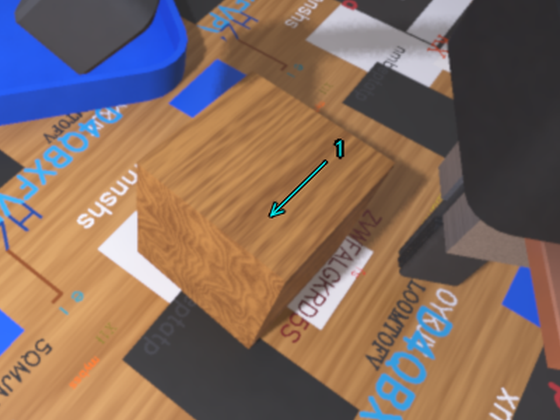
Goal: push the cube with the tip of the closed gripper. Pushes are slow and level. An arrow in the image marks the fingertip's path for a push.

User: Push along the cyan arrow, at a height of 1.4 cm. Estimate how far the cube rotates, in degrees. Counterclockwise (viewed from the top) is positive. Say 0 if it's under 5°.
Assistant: 0
